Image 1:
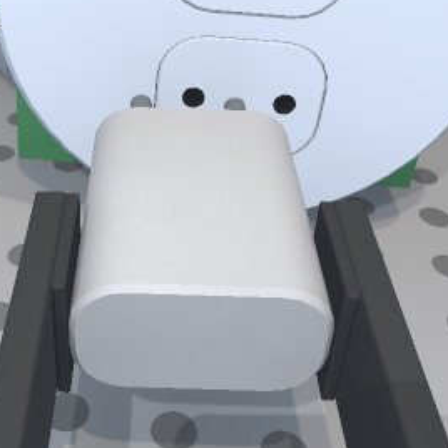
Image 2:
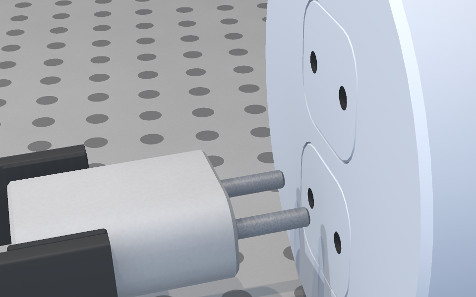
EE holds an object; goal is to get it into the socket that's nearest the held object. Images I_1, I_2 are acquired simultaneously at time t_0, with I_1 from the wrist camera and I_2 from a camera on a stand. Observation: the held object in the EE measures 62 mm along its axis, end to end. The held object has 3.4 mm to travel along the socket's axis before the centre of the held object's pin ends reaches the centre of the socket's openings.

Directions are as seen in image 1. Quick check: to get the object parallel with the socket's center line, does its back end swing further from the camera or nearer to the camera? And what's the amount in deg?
2.5 degrees nearer

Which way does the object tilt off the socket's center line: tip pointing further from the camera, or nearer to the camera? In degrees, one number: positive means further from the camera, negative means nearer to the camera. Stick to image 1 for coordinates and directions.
-2.5

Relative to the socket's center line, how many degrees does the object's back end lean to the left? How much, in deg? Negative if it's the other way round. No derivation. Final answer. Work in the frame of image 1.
-0.7

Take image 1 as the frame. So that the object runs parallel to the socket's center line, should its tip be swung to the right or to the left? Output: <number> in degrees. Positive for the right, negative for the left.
0.7

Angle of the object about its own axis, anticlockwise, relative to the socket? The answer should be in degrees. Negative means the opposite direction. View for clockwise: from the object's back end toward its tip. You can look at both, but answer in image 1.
2.4

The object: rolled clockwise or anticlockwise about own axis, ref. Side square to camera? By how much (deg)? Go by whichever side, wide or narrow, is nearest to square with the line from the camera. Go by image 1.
5.6 degrees clockwise

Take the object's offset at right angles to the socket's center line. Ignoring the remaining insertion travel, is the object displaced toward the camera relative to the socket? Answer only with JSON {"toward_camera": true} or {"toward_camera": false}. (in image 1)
{"toward_camera": true}

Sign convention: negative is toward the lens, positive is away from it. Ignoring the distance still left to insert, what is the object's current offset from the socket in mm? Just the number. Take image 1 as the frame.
-2.2
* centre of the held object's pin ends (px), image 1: (187, 103)
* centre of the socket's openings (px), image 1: (238, 101)
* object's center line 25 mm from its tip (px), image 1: (191, 177)
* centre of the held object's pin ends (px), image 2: (294, 196)
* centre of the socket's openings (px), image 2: (323, 219)
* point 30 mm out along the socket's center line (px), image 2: (187, 238)
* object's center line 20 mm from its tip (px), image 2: (208, 212)
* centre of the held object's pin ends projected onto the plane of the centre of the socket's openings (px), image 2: (309, 194)
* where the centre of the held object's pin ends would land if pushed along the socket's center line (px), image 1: (187, 96)
